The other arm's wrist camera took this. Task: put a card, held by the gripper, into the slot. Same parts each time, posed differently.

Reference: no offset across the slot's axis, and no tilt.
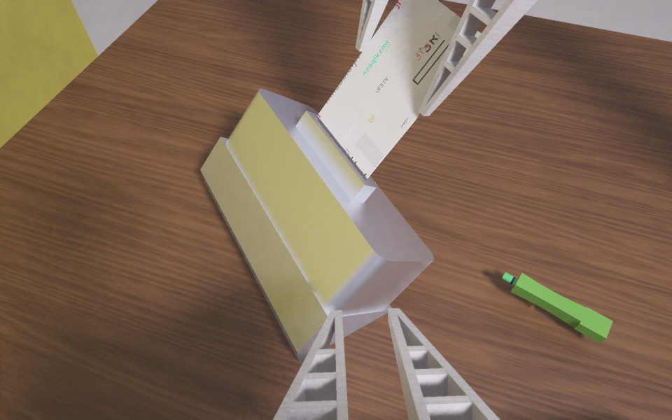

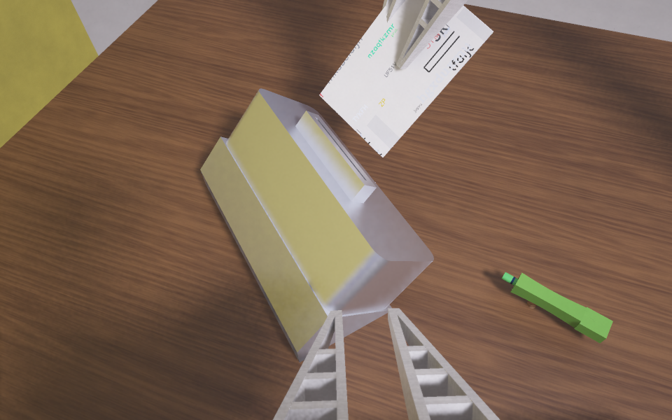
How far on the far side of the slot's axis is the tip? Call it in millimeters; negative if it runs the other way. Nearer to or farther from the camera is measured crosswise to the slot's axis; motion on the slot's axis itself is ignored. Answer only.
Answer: 21.0
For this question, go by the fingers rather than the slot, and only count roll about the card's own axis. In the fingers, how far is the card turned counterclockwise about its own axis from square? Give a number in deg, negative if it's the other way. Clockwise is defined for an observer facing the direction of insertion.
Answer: 22
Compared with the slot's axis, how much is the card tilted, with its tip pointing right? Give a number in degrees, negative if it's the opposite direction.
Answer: -2

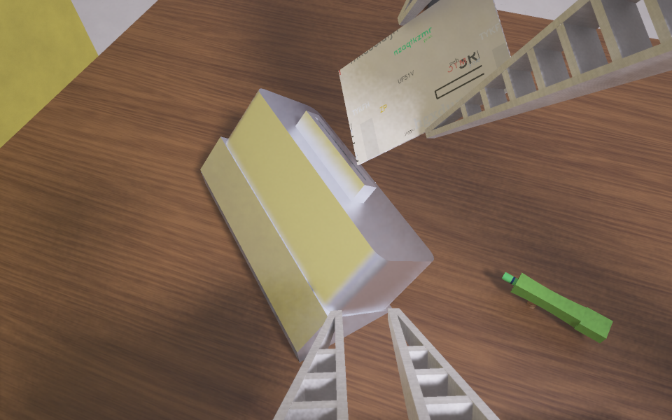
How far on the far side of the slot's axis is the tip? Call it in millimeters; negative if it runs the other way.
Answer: -6.4
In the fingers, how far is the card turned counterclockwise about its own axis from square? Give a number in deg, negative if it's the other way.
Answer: 0
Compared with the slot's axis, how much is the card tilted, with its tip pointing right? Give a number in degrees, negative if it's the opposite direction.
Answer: -19

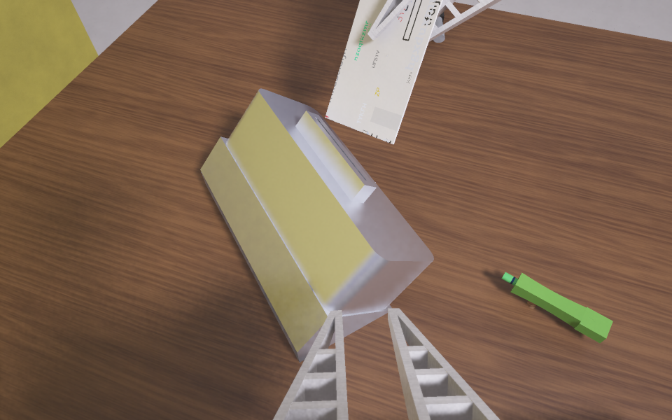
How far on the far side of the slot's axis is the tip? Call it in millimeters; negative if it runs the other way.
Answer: 7.5
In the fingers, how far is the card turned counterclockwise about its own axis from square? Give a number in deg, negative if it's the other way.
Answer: -30
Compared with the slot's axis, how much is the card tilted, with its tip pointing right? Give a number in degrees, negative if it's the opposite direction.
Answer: 20

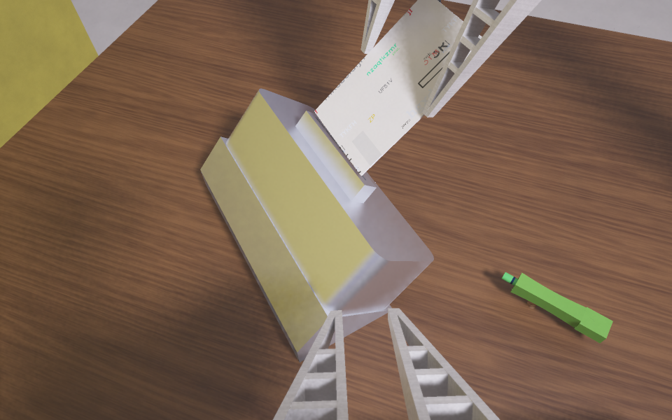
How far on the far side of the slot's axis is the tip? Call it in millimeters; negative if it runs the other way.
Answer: -3.8
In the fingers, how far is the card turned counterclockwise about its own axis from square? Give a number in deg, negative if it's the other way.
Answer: 0
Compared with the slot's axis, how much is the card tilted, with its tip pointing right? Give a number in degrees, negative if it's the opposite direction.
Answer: -7

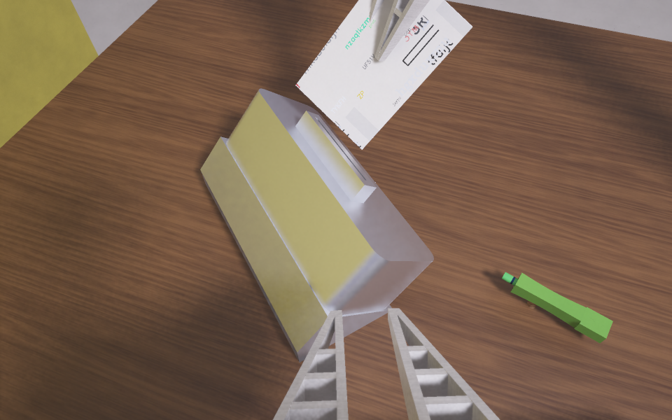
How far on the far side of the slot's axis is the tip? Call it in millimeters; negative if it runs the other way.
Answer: 18.7
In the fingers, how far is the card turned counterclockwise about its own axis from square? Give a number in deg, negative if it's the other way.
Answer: 30
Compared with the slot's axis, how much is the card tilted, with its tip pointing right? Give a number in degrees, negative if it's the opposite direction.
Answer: -3

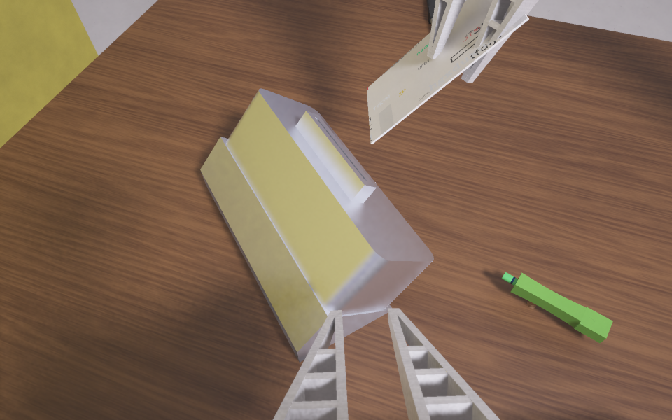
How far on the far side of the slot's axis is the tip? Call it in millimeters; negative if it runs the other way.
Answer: 2.5
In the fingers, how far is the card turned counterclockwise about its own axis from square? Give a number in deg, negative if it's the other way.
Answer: -29
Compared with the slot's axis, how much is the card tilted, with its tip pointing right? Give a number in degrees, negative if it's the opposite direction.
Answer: -12

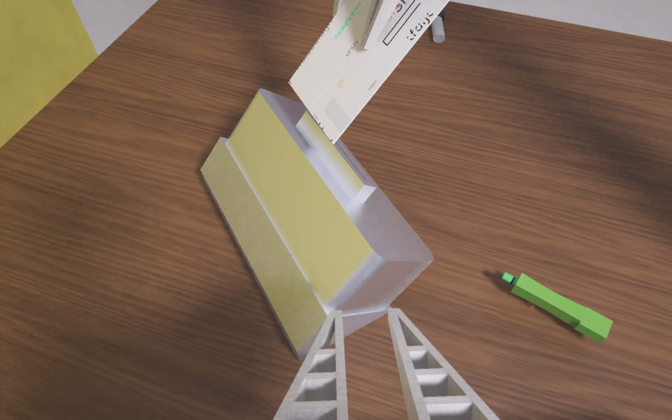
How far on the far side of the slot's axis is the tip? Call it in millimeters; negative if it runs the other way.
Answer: -5.2
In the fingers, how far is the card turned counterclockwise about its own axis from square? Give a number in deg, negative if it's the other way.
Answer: 8
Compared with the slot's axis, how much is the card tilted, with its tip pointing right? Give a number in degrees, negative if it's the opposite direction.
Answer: -2
